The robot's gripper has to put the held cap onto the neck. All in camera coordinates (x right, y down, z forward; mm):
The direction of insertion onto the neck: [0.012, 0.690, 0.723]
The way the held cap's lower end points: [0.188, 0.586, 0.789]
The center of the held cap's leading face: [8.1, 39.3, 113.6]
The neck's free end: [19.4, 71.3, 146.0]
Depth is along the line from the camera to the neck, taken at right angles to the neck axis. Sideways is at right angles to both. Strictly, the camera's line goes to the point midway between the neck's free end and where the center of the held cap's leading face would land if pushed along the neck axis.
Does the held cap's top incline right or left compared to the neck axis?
left
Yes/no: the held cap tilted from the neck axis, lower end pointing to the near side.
no
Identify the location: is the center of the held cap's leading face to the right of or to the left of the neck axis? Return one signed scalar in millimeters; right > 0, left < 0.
-10.6
